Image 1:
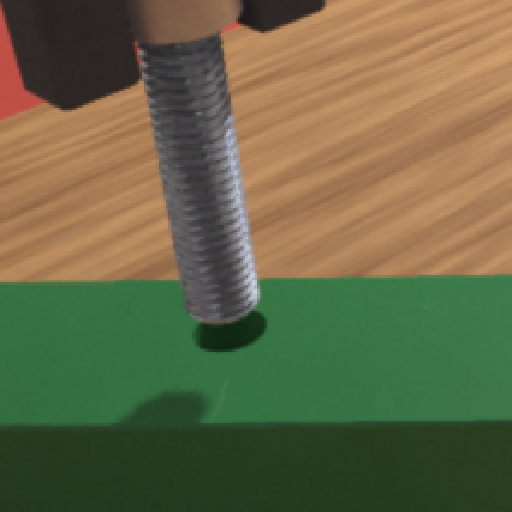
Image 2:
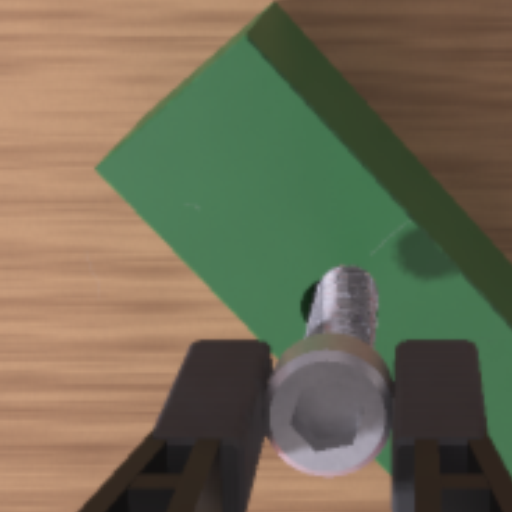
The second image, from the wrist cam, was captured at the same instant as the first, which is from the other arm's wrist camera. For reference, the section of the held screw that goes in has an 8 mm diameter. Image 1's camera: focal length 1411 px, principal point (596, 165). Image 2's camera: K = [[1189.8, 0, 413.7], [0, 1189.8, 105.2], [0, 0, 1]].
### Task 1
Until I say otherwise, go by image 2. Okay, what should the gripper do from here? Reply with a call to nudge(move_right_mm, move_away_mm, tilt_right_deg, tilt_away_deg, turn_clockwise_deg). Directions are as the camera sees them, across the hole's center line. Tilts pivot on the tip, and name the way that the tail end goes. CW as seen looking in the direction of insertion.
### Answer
nudge(-1.9, 5.3, 0, 6, 0)
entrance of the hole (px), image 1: (229, 329)
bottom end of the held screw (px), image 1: (222, 302)
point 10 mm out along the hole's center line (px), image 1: (214, 257)
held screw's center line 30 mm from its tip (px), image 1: (183, 62)
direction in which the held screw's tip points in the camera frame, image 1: [-0.02, 0.83, 0.56]
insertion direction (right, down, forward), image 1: [0.05, 0.87, 0.50]
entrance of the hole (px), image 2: (331, 307)
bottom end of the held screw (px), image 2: (347, 293)
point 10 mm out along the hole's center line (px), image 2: (326, 337)
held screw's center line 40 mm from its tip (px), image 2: (328, 410)
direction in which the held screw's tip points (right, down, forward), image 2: [-0.01, -0.12, 0.99]
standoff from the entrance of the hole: 7.6 mm
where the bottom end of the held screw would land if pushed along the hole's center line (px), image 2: (351, 272)
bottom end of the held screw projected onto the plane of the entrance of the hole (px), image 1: (234, 358)
